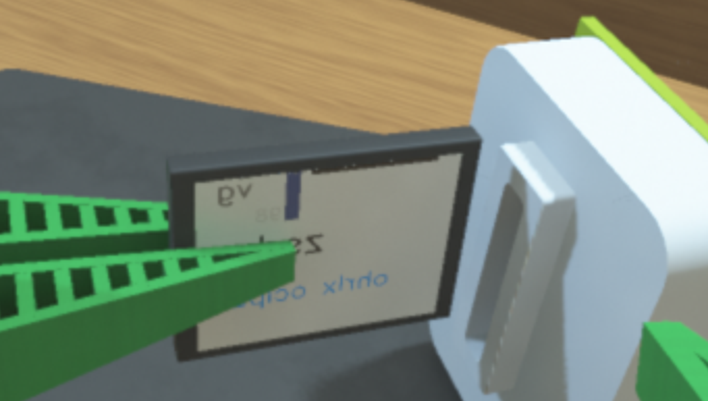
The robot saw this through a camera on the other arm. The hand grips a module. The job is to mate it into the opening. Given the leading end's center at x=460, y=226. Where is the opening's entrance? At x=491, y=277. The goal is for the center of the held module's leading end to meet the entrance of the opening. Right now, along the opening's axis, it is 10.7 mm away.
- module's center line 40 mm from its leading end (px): x=306, y=247
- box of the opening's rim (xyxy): [463, 178, 525, 365]
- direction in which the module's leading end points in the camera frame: [0.95, -0.11, 0.29]
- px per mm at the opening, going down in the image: 3.8
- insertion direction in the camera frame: [0.94, -0.13, 0.32]
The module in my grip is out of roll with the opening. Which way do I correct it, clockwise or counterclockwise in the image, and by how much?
Clockwise, by 5°.
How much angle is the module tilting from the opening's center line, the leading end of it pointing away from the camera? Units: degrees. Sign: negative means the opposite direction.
-1
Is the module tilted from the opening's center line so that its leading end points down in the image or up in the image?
down
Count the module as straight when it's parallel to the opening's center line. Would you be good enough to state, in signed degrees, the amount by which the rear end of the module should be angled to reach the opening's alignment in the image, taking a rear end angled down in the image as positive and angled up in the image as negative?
+2°
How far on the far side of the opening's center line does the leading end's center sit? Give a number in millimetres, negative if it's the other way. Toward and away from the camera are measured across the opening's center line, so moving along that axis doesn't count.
-9.9
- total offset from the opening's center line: 17.3 mm
